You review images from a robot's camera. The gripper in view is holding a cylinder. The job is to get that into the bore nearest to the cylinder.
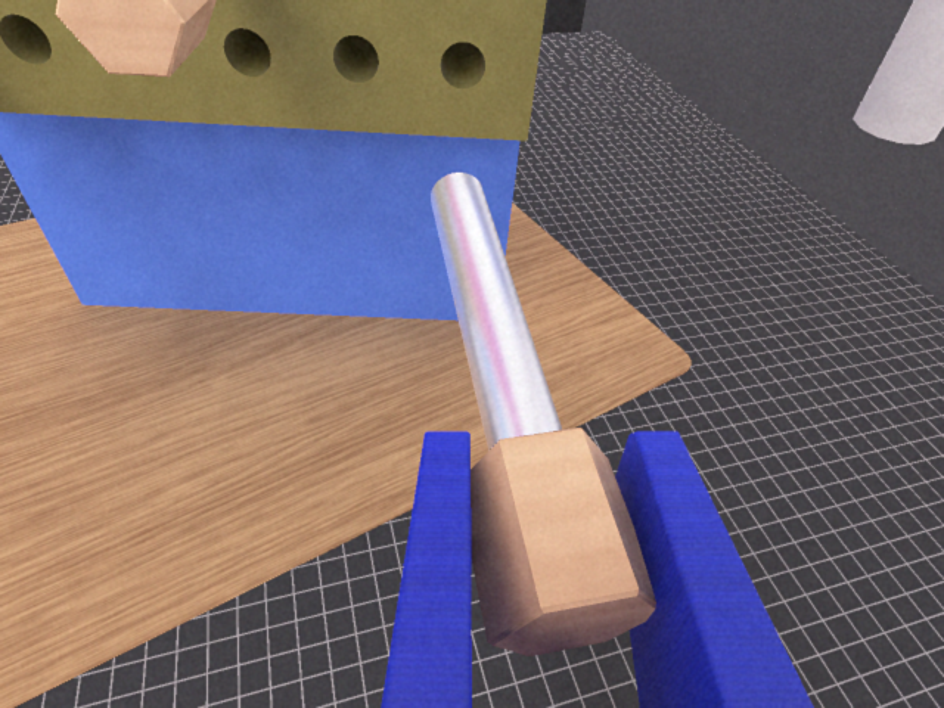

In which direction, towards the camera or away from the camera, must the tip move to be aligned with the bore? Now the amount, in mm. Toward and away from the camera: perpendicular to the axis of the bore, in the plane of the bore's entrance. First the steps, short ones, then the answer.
Tip at (456, 193), bore at (462, 65)
Gap along the axis ≈ 63.0 mm
Pushed straight in, it lands at (458, 77)
Its miss has a component of 11.1 px away from the camera
Scale that way ≈ 3.66 px/mm
Offset = 11.1 / 3.66 = 3.0 mm
Answer: Towards, 3.0 mm
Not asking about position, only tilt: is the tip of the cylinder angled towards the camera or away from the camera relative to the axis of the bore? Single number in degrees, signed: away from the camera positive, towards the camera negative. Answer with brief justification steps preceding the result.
If it were straight, the cylinder would be seen about 31° from end-on
It's seen about 36° from end-on
Its tail end leans 36 - 31 = 5° away from the camera, so its tip points towards the camera
Answer: -5
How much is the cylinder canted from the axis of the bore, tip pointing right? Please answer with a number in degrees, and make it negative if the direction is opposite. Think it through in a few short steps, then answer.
Tip at (456, 193)
50 mm back along its center line: (507, 376)
If it were straight, that would be at (451, 365)
The difference has a component of 56.7 px right
At about 6.41 px/mm, that's 56.7 / 6.41 = 8.8 mm
Its tail end leans asin(8.8 / 50) = 10° that way, so its tip points left
Answer: -10
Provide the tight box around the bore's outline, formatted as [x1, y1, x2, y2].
[440, 41, 485, 88]
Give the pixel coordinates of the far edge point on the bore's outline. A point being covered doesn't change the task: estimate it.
(462, 88)
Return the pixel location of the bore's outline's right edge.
(485, 66)
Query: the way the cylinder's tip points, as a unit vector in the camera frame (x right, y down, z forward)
[-0.18, -0.75, 0.63]
